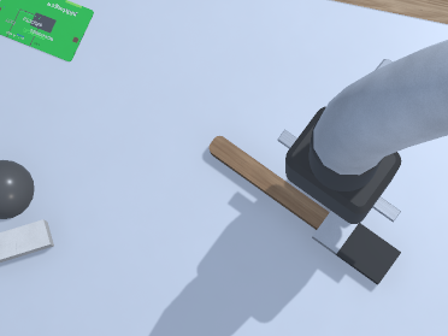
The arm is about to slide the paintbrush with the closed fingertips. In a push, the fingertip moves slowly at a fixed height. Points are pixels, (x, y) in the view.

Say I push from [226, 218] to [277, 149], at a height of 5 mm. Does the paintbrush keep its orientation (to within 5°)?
No
